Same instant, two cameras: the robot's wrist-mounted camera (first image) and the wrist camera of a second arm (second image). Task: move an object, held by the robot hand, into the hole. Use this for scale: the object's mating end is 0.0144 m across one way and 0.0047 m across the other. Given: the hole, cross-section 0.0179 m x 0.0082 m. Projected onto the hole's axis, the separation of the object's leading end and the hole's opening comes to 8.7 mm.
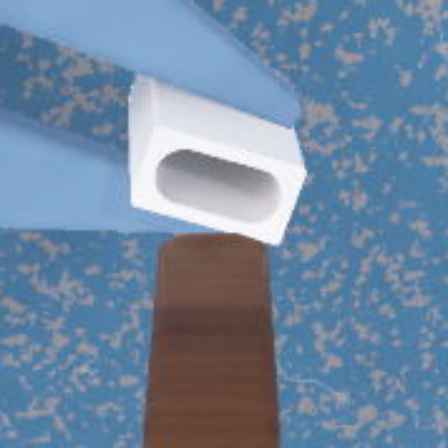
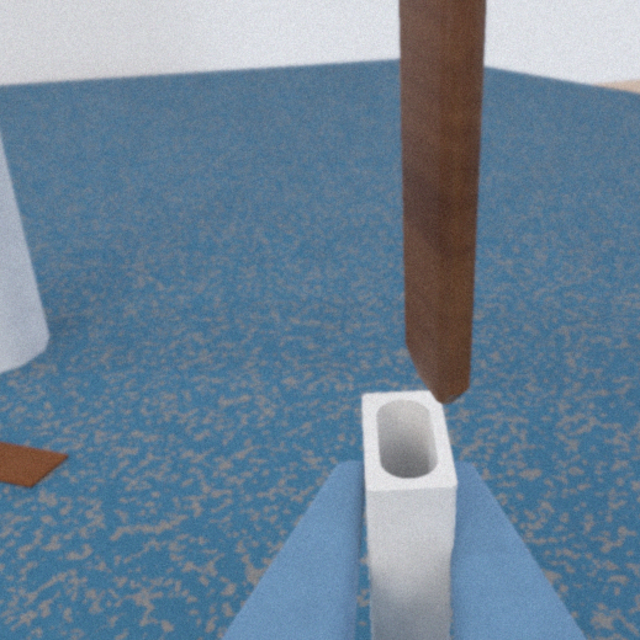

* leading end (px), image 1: [213, 242]
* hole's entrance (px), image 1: [218, 186]
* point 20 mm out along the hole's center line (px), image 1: [228, 253]
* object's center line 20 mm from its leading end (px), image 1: [212, 309]
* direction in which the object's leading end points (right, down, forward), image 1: [0.00, -0.50, 0.87]
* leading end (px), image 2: [436, 385]
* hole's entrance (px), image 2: [406, 436]
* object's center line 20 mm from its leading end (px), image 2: [437, 259]
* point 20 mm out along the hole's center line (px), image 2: [406, 316]
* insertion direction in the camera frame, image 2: [0.00, 0.86, 0.52]
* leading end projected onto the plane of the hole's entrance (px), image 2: [434, 434]
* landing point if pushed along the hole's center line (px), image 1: [209, 214]

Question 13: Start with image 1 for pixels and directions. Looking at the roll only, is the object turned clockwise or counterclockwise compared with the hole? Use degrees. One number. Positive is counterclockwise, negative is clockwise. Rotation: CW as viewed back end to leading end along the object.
18

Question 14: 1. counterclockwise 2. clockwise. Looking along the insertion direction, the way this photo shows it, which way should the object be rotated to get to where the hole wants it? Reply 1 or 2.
2

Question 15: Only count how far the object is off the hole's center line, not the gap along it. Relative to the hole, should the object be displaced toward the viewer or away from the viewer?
Toward the viewer

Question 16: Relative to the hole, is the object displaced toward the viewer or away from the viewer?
Away from the viewer

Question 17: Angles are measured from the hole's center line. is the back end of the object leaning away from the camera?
no

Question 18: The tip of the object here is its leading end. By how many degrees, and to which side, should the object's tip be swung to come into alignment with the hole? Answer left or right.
3 degrees, left

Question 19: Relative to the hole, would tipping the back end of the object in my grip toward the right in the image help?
Yes

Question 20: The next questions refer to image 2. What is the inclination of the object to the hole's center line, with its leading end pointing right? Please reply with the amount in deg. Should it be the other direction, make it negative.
1
